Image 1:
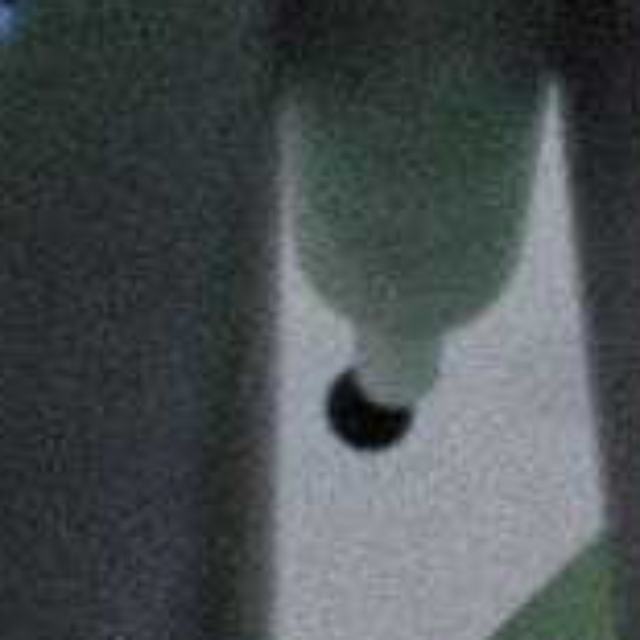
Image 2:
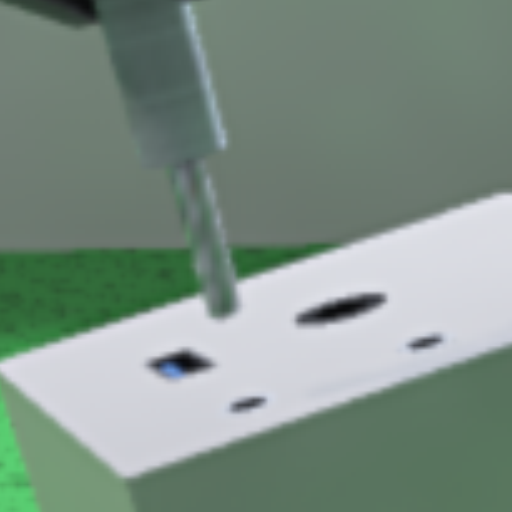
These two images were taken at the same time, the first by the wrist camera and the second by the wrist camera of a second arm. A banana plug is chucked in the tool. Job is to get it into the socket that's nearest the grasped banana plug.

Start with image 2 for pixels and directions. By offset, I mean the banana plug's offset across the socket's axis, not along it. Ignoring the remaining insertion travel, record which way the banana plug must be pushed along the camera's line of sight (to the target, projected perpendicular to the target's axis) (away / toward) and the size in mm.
Away, 1.9 mm

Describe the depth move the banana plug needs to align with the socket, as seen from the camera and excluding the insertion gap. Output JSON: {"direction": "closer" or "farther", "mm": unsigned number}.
{"direction": "farther", "mm": 1.9}

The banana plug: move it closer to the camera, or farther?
Farther
